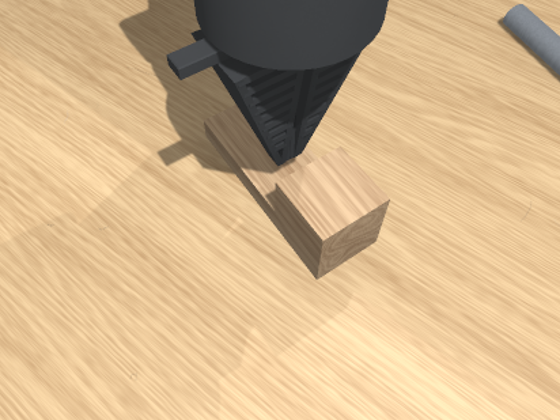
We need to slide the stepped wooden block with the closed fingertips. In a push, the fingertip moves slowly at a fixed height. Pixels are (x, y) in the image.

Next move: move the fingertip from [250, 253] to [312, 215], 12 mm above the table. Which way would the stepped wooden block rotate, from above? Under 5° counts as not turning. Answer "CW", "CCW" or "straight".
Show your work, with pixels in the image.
In the image, it goes mostly right.
The center of mass is at [300, 187].
The push's line passes below the center of mass.
Pushing right, below the center of mass, turns it counterclockwise.
Answer: CCW
